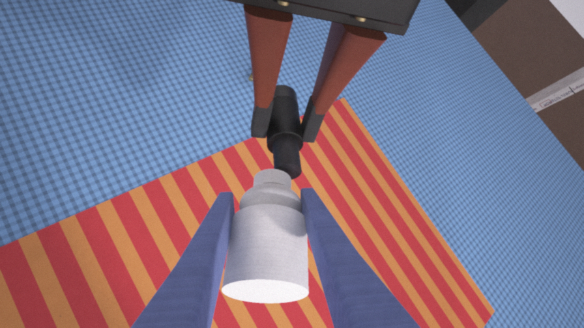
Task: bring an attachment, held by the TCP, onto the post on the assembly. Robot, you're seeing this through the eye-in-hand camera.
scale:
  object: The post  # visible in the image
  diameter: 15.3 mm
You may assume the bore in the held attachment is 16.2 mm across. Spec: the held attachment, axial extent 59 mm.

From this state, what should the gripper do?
Tilt the attachment's tail end 5.6° right, pivoting on its leading end. Move the attachment 8.7 mm right and 2.4 mm towards the camera. Then push it straight on.
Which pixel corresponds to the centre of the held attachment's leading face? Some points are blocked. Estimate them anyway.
(272, 179)
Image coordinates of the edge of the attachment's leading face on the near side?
(271, 168)
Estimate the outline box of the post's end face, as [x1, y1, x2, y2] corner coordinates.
[274, 163, 301, 180]
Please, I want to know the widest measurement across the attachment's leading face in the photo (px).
37
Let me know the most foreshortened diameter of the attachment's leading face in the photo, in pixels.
21
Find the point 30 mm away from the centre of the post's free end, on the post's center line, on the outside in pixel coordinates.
(292, 221)
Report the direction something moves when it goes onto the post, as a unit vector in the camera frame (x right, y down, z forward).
[-0.09, -0.78, 0.62]
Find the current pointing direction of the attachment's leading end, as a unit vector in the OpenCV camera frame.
[0.01, -0.79, 0.62]
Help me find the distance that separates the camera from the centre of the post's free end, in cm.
16.0 cm
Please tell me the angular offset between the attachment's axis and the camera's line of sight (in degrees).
55.0
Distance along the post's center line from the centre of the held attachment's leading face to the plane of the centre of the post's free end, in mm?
2.5 mm
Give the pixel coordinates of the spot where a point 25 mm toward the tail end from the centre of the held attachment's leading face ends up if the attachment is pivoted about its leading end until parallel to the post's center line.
(274, 220)
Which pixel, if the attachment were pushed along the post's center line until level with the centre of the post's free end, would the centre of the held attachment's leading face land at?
(272, 176)
